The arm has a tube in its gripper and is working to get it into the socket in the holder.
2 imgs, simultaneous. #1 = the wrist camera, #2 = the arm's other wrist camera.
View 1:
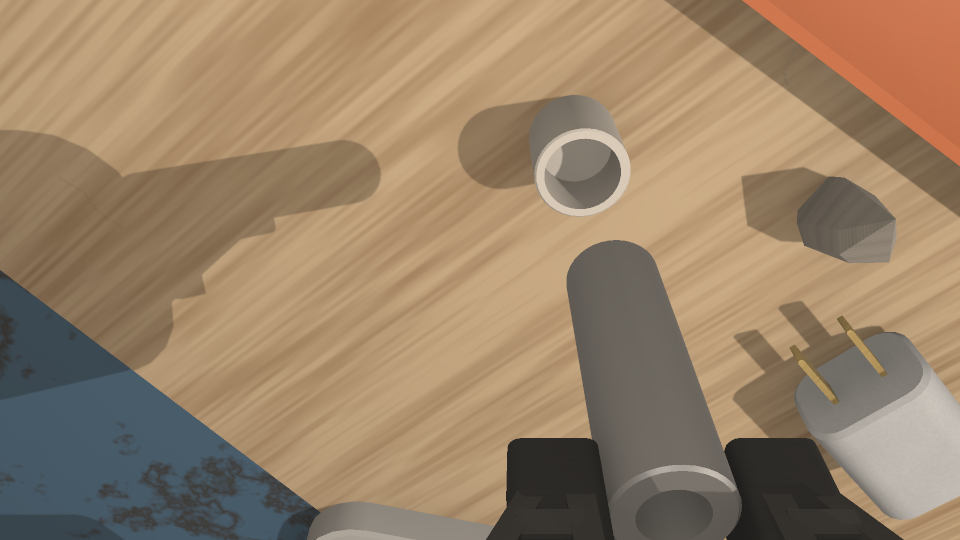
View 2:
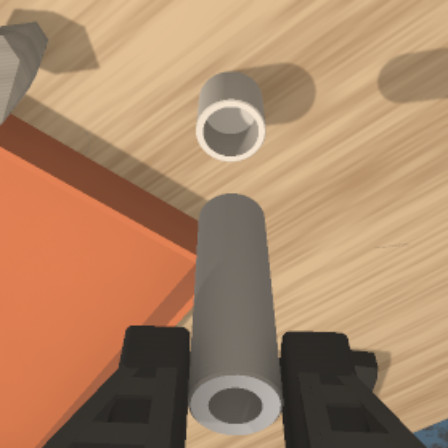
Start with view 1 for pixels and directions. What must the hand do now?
It's lined up and straight, so push it straight in.
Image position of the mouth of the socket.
(582, 174)
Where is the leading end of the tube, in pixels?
(612, 280)
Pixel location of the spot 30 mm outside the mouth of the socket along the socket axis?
(603, 250)
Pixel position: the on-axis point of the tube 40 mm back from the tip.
(662, 472)
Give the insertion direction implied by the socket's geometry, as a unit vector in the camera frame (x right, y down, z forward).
[0.00, -0.52, 0.86]
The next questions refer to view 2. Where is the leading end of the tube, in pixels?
(231, 221)
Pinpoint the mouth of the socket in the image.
(230, 132)
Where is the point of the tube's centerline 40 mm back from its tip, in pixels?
(234, 372)
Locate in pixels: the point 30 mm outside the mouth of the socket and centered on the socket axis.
(231, 193)
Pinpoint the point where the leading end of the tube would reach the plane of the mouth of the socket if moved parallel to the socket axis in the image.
(230, 133)
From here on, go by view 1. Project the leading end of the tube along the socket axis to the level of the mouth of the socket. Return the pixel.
(582, 172)
